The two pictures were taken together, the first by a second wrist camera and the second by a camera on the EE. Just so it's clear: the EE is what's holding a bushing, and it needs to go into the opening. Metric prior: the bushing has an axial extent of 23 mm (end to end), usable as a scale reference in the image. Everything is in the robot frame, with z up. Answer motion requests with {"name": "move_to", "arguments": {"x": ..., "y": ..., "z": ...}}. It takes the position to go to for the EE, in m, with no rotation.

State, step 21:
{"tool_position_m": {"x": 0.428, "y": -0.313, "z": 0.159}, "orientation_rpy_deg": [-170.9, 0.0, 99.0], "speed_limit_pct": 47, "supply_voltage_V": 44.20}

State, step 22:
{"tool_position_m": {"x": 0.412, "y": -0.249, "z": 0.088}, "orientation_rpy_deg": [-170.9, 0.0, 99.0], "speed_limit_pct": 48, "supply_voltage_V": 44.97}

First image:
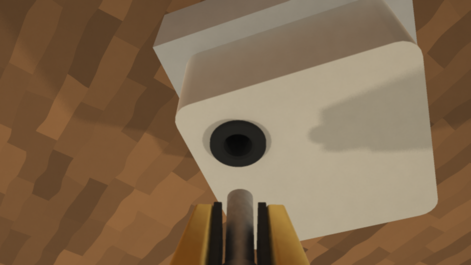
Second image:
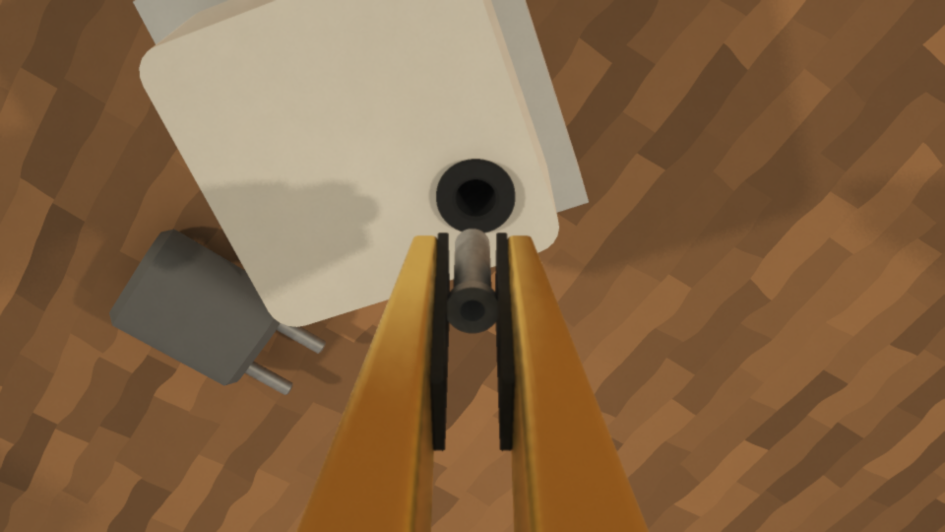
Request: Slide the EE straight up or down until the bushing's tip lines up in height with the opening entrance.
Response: {"name": "move_to", "arguments": {"x": 0.412, "y": -0.249, "z": 0.068}}
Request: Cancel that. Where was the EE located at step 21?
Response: {"x": 0.428, "y": -0.313, "z": 0.159}
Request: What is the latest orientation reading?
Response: [-170.9, 0.0, 99.0]
